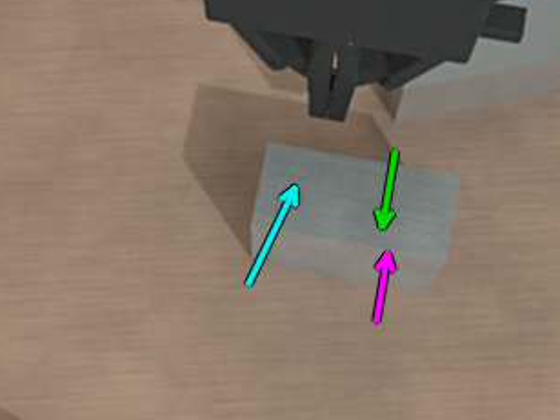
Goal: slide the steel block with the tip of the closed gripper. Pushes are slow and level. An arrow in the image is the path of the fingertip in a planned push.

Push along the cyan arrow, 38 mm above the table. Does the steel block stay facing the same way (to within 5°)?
No
